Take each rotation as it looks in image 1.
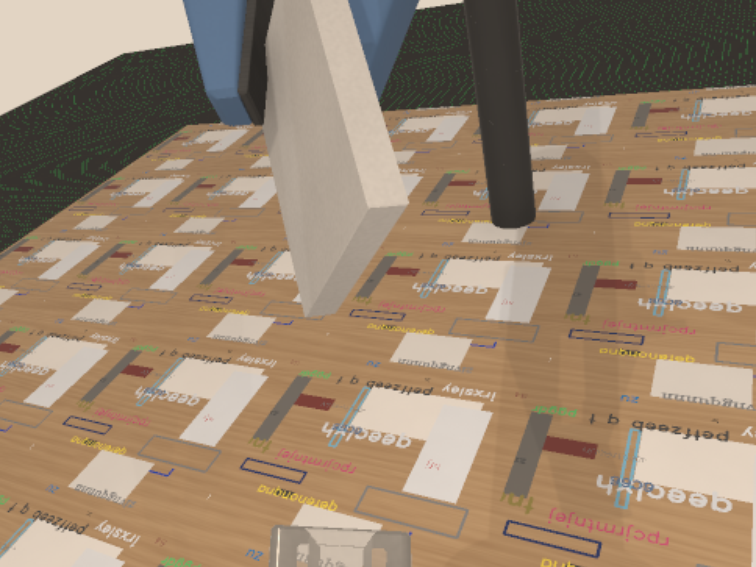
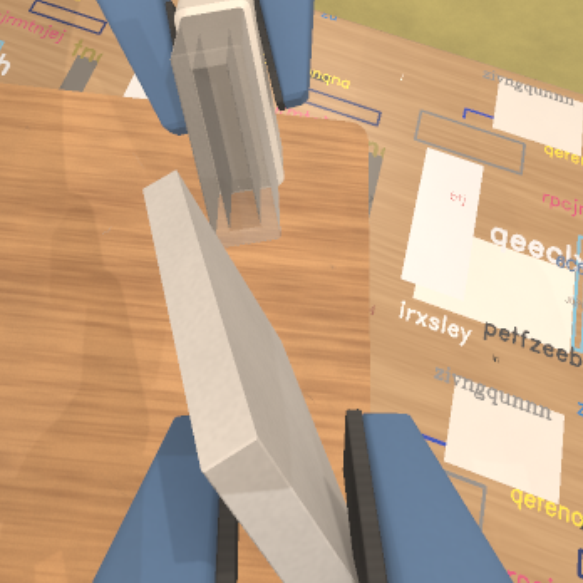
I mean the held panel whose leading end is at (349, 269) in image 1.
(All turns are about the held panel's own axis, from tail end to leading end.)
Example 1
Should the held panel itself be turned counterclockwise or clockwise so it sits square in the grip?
counterclockwise
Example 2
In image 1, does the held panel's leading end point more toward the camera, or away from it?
toward
